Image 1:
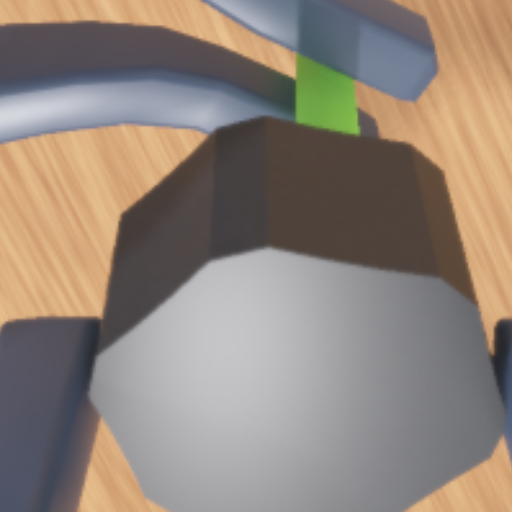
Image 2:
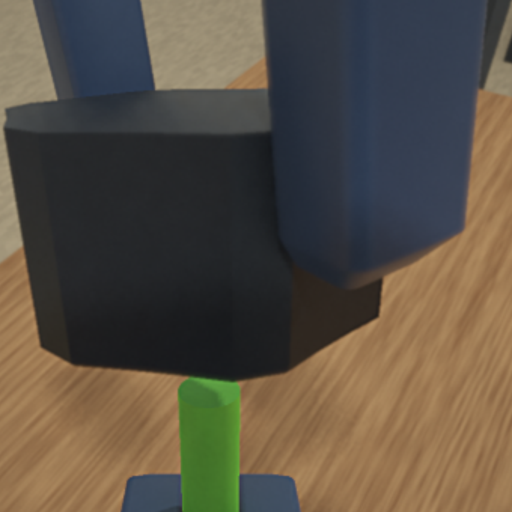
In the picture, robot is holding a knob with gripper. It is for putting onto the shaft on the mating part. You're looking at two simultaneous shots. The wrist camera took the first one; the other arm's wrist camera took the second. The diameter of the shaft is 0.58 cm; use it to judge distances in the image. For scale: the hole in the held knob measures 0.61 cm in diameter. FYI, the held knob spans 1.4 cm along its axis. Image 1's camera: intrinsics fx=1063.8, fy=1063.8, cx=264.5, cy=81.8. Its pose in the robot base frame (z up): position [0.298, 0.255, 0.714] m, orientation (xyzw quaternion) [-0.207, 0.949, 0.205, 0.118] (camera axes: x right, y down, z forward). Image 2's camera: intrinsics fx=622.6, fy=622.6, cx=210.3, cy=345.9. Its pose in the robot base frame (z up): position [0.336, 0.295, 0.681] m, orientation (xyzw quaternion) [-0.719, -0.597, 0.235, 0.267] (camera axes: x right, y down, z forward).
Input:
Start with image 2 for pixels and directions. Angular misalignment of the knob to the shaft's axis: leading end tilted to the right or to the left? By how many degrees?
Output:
1.0° right
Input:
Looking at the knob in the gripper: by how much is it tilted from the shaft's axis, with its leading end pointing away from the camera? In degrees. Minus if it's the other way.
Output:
-1.8
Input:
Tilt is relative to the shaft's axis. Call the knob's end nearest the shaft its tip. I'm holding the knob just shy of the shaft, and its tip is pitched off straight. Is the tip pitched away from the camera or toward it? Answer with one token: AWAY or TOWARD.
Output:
TOWARD
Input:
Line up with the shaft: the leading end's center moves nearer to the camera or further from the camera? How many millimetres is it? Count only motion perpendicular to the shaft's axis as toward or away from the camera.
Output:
4 mm further
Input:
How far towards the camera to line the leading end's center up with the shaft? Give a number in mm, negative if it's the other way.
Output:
-4
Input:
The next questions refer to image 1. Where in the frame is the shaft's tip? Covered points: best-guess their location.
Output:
(330, 196)
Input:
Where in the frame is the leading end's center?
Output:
(293, 261)
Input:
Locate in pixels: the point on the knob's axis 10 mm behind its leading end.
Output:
(298, 360)
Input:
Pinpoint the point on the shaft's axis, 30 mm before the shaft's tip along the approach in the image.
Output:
(343, 499)
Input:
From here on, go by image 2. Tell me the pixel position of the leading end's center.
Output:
(202, 298)
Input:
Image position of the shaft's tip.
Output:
(209, 390)
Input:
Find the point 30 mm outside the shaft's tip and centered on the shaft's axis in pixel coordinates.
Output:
(204, 21)
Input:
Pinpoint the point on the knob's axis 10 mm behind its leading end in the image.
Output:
(197, 167)
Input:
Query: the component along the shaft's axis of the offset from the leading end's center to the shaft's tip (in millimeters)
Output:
11
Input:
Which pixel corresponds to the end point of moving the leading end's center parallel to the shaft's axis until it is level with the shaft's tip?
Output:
(204, 414)
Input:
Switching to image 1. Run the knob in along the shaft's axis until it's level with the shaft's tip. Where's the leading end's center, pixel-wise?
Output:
(293, 174)
